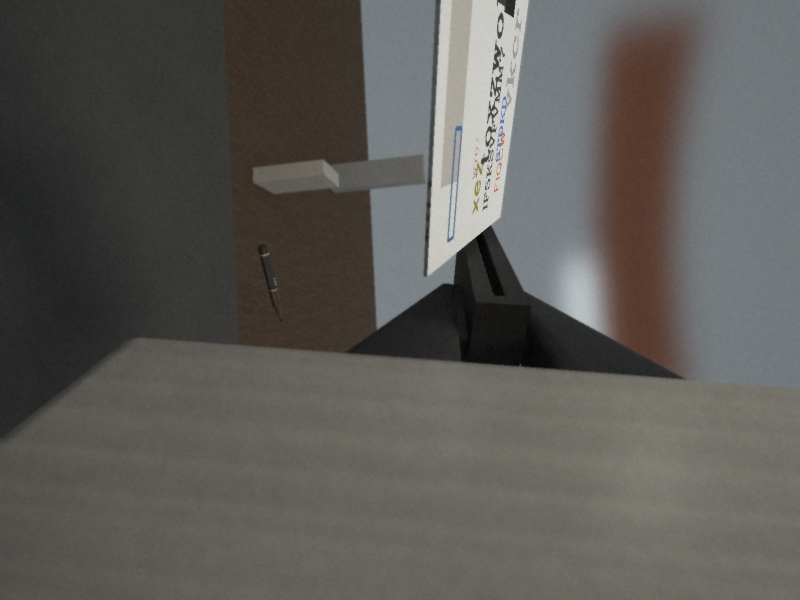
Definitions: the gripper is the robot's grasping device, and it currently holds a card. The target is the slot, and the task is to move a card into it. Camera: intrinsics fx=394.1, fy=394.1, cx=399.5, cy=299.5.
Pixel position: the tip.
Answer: [469, 241]

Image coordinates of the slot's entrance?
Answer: [485, 252]

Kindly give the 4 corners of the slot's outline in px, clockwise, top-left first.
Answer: [472, 226], [479, 226], [506, 295], [494, 294]

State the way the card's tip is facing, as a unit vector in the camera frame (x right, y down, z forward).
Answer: [-0.01, 0.89, 0.46]

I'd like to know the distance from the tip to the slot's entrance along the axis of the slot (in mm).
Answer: 2.4 mm

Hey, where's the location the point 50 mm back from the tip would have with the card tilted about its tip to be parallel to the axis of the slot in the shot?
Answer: [495, 10]

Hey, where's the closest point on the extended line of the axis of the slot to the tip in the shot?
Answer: [486, 243]

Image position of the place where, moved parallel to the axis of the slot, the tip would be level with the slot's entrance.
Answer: [468, 249]

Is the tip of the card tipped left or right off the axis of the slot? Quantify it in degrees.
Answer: right, 0.6°

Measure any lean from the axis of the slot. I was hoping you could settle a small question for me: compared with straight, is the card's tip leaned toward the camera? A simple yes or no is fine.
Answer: No

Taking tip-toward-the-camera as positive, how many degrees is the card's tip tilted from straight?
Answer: -2.6 degrees

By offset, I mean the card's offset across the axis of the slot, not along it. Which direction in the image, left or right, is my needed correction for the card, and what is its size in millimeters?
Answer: Right, 4.4 mm

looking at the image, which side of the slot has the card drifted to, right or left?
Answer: left

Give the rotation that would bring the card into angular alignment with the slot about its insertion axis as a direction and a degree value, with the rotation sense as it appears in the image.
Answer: anticlockwise 23.7 deg

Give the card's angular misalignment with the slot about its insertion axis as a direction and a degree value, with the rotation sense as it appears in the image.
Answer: clockwise 23.7 deg

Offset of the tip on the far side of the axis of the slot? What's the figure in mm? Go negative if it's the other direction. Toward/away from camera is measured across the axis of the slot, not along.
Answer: 0.9
